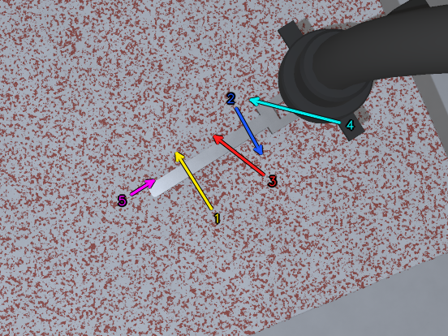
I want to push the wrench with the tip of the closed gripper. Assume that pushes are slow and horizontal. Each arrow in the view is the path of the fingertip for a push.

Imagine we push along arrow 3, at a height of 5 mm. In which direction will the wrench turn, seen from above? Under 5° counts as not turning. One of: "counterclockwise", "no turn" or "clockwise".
no turn
